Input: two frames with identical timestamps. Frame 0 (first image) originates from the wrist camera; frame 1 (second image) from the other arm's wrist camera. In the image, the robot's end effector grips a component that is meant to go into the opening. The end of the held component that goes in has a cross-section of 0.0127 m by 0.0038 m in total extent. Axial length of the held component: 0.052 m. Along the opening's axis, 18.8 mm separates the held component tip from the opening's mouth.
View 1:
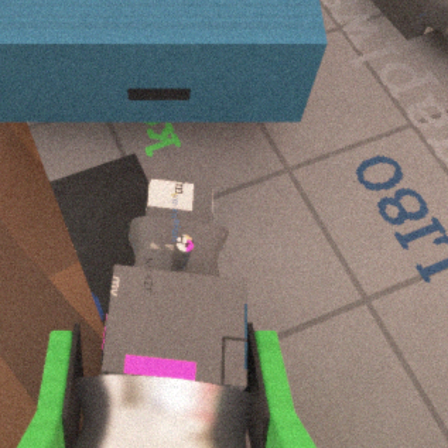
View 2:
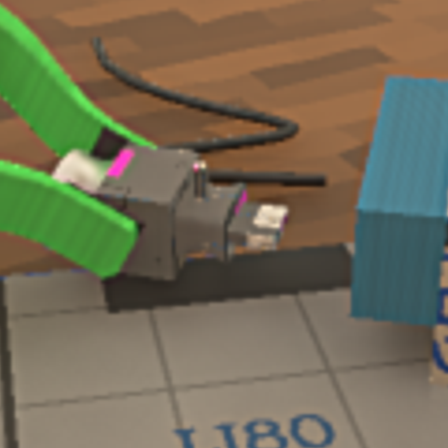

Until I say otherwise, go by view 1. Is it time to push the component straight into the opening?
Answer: No. Swing the component's back end 4.8° to the right, pivoting on its tip. Turn it 5.2° anticlockwise, as seen from its back end. Shift the component 4.1 mm to the left and 5.9 mm nearer to the camera. Then push it straight in.
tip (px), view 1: (180, 187)
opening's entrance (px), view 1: (158, 94)
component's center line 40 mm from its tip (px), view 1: (166, 393)
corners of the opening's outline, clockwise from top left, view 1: (127, 88), (190, 88), (189, 100), (127, 100)
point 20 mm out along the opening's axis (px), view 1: (159, 177)
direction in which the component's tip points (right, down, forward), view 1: [0.08, -0.85, 0.51]
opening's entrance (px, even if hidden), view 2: (367, 205)
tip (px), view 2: (281, 229)
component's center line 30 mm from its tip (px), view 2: (154, 211)
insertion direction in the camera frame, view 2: [0.99, 0.11, -0.14]
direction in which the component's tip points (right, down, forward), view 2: [0.97, 0.15, -0.20]
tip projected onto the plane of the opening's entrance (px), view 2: (364, 237)
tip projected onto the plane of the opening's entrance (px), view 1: (178, 110)

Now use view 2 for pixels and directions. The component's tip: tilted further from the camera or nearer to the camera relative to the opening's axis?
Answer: nearer

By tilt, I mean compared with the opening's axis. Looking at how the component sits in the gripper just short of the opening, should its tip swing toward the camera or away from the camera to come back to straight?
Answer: Its tip should swing 4.2° away from the camera.
